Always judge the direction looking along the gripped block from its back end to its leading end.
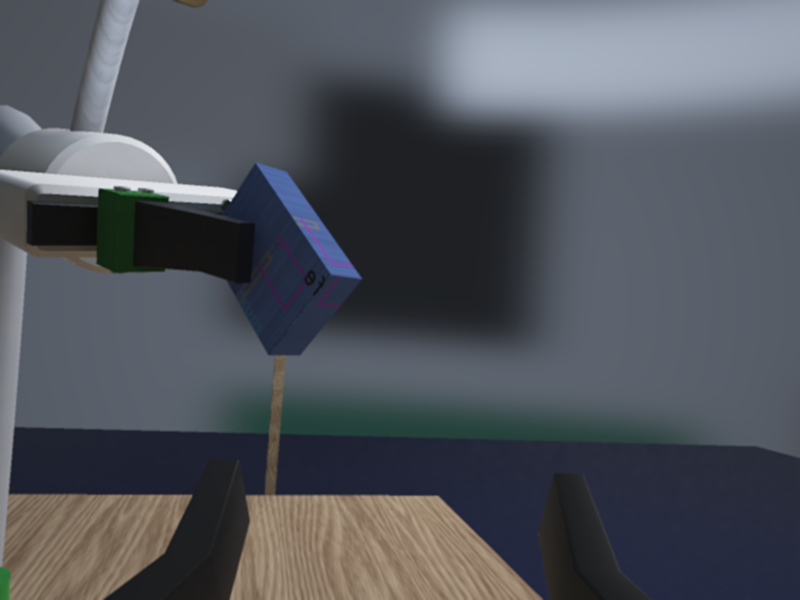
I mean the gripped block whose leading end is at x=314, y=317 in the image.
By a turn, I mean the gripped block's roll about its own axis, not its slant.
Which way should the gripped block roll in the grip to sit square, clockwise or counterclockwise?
clockwise

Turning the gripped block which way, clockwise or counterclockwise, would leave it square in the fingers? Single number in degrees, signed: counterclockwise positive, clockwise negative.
-10

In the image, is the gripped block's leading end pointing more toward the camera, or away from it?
toward
